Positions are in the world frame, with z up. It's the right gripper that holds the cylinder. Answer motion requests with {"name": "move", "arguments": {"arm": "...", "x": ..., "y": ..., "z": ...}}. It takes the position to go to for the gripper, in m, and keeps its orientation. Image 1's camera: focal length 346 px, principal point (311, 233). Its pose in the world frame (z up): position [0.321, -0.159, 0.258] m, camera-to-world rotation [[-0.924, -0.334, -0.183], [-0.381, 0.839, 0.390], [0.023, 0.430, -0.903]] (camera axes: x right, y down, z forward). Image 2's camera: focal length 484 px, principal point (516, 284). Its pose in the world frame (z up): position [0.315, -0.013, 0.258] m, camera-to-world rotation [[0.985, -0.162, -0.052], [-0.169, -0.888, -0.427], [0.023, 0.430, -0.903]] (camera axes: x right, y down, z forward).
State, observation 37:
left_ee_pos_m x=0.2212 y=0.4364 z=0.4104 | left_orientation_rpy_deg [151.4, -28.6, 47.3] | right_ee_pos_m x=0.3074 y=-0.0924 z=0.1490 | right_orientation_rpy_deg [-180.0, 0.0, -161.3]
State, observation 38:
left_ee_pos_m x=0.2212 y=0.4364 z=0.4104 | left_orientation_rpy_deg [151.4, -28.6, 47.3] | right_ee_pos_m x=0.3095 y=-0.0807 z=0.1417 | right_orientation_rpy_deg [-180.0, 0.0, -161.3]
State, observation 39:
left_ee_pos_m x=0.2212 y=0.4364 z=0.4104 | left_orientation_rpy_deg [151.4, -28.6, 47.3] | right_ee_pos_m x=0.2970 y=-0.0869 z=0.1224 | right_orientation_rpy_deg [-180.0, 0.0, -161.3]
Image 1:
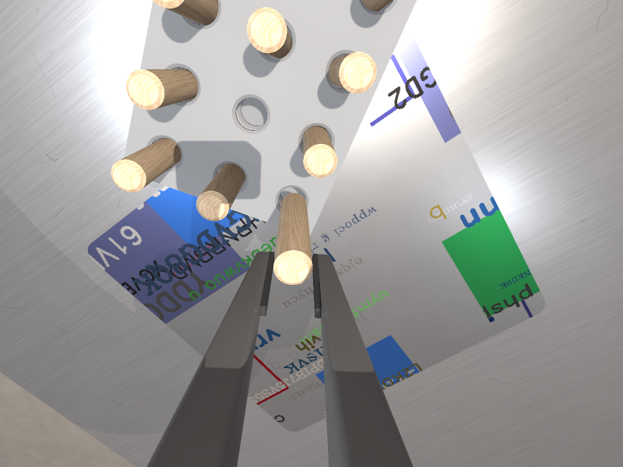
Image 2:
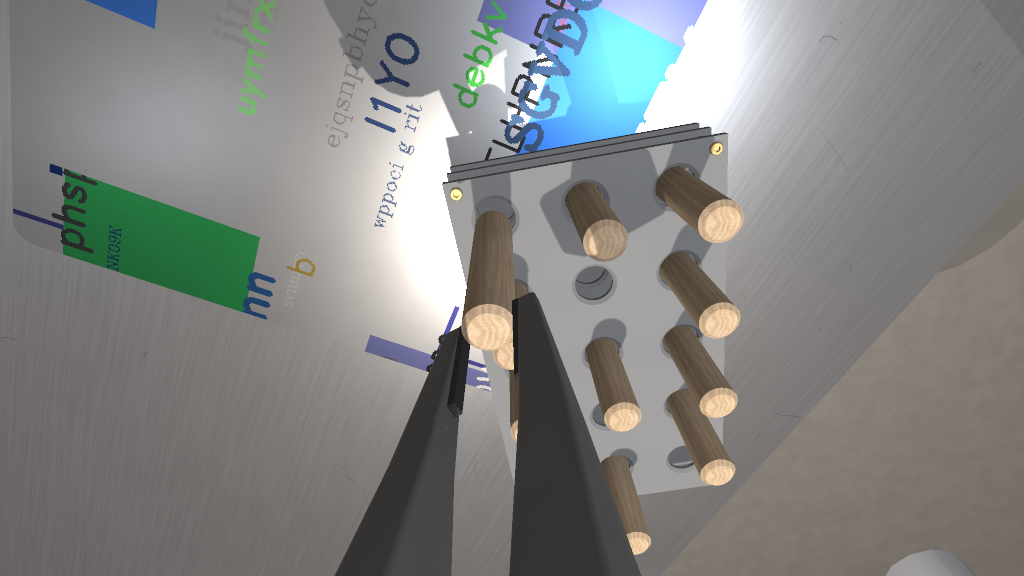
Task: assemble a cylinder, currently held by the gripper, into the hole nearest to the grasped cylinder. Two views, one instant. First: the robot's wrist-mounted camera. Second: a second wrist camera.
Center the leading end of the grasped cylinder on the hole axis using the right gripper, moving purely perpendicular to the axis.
{"name": "move", "arguments": {"arm": "right", "x": 0.2980, "y": -0.0858, "z": 0.1224}}
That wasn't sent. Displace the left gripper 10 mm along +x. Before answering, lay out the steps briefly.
Now at x=0.2212 y=0.4364 z=0.4104
Move by x=0.0100 y=0.0000 z=0.0000
x: 0.2212 + 0.0100 = 0.2312
y: 0.4364 + 0.0000 = 0.4364
z: 0.4104 + 0.0000 = 0.4104
Final answer: {"name": "move", "arguments": {"arm": "left", "x": 0.2312, "y": 0.4364, "z": 0.4104}}
